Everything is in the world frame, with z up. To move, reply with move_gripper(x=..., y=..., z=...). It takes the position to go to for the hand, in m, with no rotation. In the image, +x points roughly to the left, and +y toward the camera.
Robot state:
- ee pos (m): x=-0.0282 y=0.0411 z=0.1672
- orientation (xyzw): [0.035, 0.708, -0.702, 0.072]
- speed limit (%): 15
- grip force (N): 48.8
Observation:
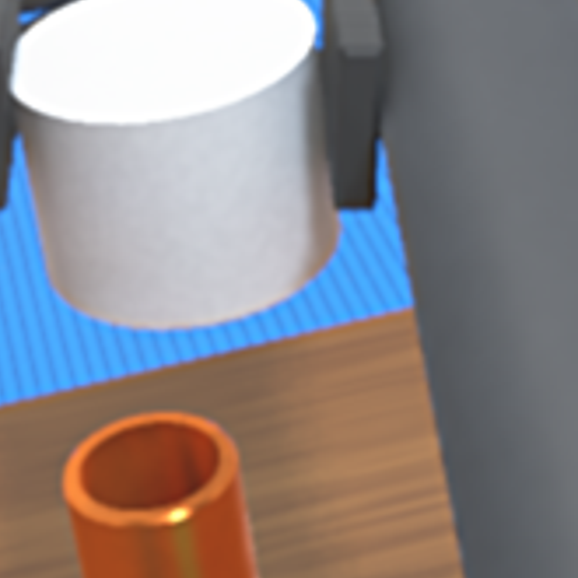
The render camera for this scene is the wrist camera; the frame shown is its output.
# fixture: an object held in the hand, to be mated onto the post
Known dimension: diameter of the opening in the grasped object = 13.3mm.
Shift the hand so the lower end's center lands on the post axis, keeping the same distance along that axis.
move_gripper(x=-0.0229, y=0.0407, z=0.1672)
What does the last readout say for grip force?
48.8 N
